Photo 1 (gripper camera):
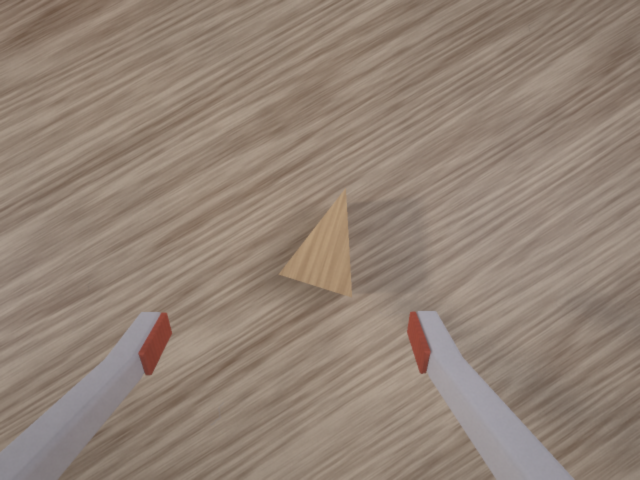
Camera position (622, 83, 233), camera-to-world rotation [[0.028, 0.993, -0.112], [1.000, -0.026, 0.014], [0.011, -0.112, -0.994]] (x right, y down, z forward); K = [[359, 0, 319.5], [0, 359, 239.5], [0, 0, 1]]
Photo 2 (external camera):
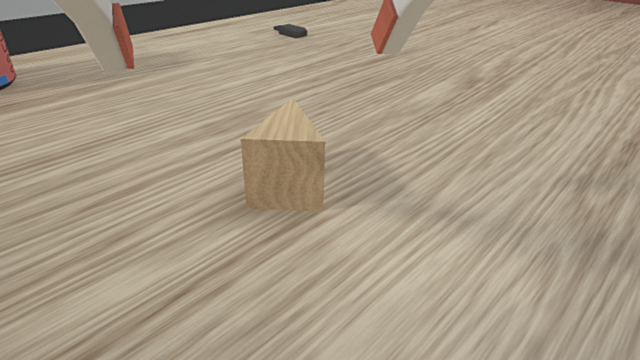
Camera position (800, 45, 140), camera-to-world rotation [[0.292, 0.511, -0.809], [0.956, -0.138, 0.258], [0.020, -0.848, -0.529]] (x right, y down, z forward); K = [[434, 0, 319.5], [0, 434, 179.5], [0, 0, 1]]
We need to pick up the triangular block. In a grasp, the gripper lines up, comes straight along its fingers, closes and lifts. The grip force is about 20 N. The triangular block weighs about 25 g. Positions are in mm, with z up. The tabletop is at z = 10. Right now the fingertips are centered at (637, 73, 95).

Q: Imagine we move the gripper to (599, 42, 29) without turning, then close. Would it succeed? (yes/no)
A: no

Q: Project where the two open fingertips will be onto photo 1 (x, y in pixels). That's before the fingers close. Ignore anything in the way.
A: (164, 242) and (322, 242)

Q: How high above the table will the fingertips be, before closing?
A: 19 mm

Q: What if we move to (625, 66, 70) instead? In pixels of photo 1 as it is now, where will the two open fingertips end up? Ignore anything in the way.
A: (179, 289) and (379, 289)

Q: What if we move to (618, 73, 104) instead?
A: (161, 270) and (412, 269)

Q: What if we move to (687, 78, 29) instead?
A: (227, 402) and (392, 401)

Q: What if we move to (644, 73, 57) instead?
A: (201, 328) and (389, 327)

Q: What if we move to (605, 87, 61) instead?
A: (228, 245) and (415, 245)

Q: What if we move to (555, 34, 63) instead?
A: (120, 145) and (305, 145)

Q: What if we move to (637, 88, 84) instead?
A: (217, 318) and (438, 317)

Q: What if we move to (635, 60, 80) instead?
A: (153, 313) and (368, 312)
